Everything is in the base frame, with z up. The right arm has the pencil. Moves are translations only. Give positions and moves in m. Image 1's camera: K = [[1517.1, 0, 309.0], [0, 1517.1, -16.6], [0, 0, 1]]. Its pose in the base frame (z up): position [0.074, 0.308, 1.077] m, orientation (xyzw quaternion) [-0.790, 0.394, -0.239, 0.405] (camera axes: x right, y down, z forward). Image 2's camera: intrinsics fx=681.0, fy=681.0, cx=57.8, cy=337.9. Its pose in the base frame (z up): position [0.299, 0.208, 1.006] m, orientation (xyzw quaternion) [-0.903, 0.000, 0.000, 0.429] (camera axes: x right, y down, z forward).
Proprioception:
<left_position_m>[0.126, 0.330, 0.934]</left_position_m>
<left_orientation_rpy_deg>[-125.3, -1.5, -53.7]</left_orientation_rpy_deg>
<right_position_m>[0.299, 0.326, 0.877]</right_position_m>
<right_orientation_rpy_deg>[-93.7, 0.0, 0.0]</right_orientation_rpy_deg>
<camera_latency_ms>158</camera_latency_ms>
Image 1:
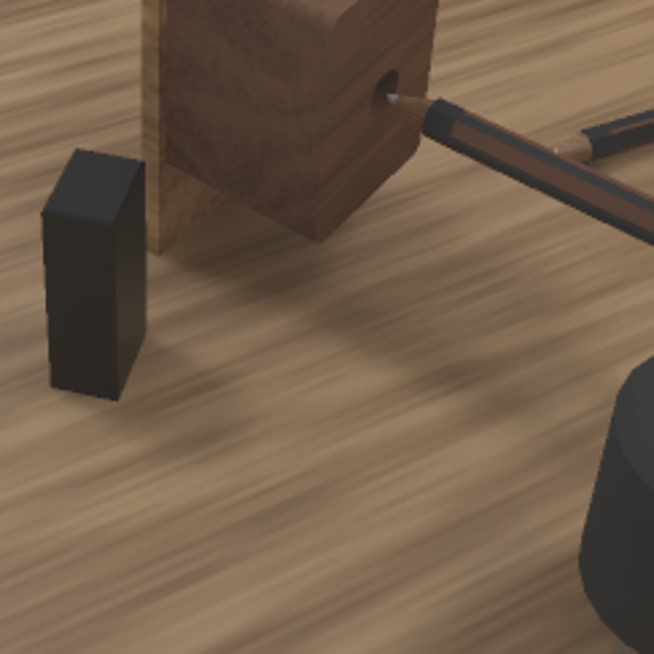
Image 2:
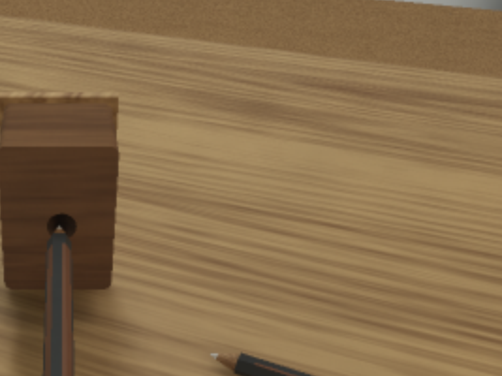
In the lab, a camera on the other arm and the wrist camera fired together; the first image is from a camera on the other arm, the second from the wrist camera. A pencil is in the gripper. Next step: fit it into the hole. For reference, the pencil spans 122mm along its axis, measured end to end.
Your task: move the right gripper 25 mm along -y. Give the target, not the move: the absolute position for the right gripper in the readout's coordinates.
[0.299, 0.301, 0.877]
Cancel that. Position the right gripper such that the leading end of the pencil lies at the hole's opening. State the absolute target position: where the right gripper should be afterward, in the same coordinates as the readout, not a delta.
[0.300, 0.327, 0.876]
